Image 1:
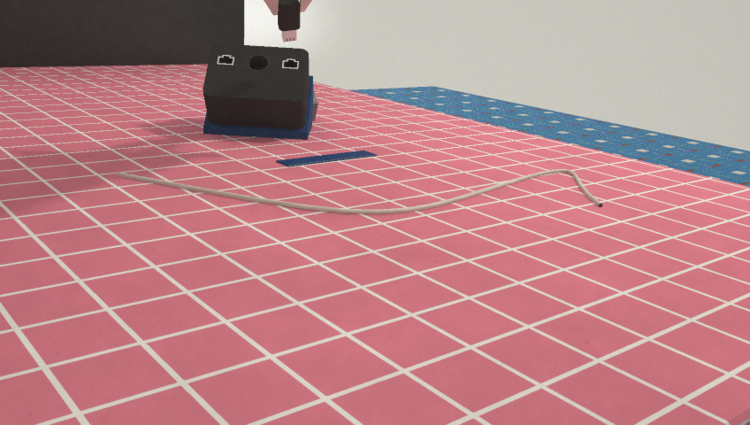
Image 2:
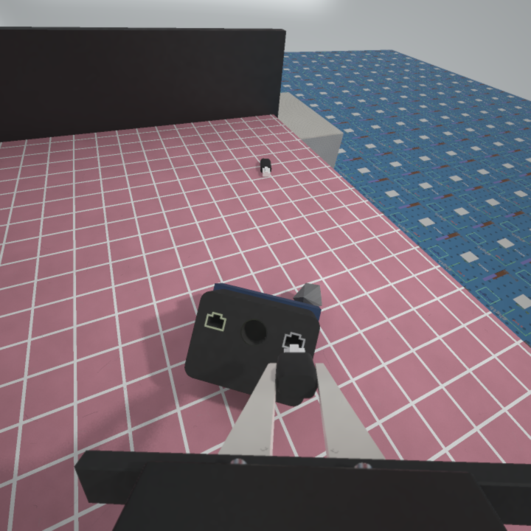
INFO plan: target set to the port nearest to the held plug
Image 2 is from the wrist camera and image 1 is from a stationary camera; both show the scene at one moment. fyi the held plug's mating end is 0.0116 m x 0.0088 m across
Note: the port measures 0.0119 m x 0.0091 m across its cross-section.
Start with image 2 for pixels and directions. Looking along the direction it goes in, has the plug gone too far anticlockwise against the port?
Yes
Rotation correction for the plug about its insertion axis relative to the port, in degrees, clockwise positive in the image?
+15
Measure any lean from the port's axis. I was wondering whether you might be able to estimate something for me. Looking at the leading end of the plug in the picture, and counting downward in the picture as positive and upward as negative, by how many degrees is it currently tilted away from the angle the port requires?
-3°
